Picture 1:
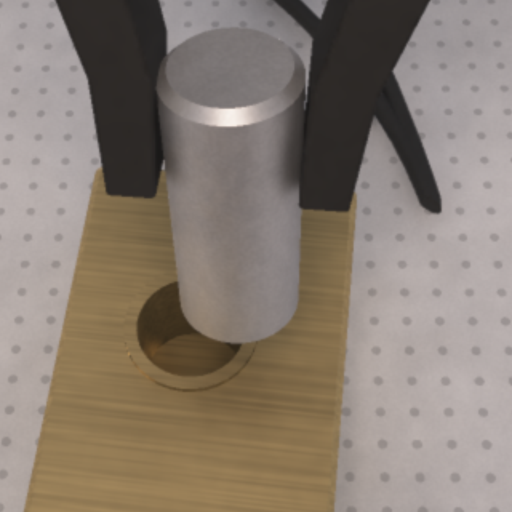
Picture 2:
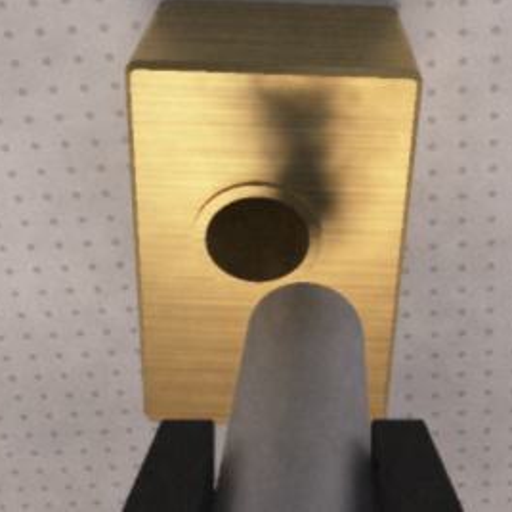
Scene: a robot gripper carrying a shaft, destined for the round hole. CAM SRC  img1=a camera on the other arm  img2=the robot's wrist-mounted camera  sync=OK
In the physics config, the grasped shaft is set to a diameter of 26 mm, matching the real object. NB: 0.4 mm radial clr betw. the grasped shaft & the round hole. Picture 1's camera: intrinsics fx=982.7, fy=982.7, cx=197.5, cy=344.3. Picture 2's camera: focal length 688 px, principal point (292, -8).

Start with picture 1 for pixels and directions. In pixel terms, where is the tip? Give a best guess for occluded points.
(239, 301)
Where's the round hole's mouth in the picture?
(190, 327)
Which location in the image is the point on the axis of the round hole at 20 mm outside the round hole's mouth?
(187, 287)
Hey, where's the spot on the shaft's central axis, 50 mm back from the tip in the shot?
(232, 126)
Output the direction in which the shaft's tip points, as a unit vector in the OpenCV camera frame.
[0.06, 0.60, 0.80]
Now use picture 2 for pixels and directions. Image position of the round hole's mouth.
(257, 240)
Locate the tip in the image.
(305, 330)
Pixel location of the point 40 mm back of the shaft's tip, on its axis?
(295, 483)
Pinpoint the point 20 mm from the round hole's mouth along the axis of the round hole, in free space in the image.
(252, 300)
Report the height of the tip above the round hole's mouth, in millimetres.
24 mm
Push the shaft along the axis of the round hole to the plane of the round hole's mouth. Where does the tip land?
(304, 255)
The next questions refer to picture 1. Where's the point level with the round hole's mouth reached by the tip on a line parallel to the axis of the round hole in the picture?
(238, 347)
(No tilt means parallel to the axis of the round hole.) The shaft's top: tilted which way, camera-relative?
Away from the camera.
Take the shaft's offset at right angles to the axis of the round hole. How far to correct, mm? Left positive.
11 mm
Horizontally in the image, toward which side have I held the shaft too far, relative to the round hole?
The right.
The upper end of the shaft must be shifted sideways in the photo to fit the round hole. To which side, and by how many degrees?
Right, 2°
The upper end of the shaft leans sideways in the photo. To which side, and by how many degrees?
Left, 2°
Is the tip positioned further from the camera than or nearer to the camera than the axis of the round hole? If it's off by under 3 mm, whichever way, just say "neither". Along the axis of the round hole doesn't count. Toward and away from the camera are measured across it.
Nearer
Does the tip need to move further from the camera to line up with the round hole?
Yes
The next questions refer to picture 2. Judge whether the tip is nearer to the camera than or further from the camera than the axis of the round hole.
Further
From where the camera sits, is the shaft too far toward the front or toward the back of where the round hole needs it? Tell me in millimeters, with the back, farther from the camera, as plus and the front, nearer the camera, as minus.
+4 mm
